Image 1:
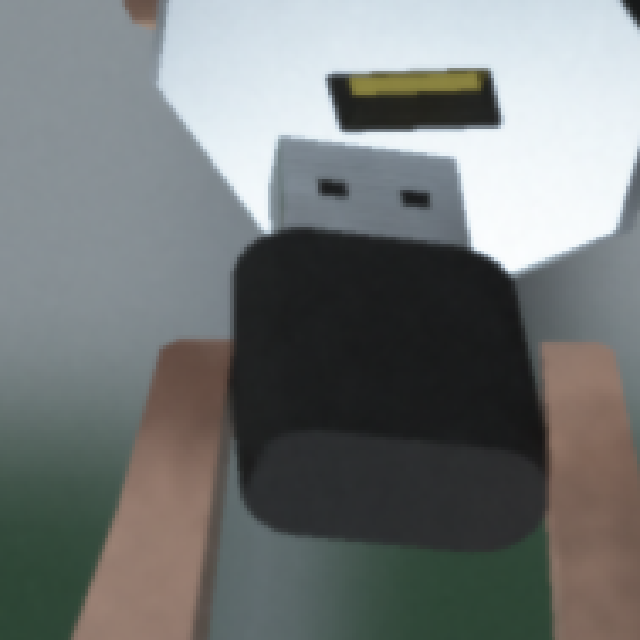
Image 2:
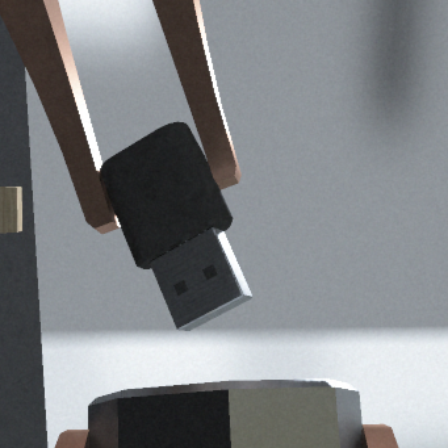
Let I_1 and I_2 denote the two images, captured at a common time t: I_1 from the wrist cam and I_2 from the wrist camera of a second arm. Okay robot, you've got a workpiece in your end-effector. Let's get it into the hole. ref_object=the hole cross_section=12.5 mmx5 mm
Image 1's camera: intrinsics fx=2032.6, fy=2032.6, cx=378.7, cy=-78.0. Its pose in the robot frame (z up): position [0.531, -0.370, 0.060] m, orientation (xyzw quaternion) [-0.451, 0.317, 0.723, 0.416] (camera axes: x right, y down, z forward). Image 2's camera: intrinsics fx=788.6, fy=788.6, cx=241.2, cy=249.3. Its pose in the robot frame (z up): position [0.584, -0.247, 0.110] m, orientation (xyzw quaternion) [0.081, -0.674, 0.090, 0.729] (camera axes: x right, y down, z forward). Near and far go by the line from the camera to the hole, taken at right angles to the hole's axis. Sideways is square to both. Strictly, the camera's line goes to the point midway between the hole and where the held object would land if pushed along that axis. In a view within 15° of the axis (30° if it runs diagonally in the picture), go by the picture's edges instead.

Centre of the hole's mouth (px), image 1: (413, 100)
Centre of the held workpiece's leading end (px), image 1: (362, 172)
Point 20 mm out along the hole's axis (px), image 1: (327, 268)
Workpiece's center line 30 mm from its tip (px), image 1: (396, 492)
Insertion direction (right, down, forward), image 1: [0.28, -0.45, 0.85]
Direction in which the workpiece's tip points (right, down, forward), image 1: [-0.07, -0.45, 0.89]
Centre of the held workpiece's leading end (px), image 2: (215, 314)
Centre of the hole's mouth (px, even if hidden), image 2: (219, 391)
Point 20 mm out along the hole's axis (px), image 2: (213, 263)
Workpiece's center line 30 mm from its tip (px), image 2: (144, 148)
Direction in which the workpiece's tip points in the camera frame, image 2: [0.40, 0.88, -0.26]
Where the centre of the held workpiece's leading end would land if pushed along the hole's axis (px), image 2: (219, 391)
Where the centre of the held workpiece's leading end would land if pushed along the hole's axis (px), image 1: (410, 81)
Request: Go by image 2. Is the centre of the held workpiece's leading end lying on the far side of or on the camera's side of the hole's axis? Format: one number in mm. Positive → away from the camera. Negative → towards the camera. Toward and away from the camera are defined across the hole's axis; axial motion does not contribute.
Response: -1.6
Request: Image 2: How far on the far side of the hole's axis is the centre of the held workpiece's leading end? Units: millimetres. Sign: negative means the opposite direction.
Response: -1.6
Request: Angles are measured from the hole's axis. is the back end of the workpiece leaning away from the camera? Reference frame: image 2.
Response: yes
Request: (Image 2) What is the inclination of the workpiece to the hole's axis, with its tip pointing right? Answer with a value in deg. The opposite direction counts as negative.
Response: +20
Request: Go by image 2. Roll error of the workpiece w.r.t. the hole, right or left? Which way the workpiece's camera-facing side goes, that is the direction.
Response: Left
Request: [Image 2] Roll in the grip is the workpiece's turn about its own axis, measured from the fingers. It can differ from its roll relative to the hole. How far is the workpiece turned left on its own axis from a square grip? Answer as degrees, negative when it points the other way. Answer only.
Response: +12
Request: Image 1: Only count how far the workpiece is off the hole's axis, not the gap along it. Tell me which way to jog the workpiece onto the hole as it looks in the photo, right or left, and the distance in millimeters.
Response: Right, 0.9 millimeters
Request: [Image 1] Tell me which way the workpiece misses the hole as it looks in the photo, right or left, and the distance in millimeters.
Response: Left, 0.9 millimeters
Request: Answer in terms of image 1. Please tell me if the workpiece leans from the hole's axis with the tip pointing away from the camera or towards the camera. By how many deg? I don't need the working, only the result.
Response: Away, 9°
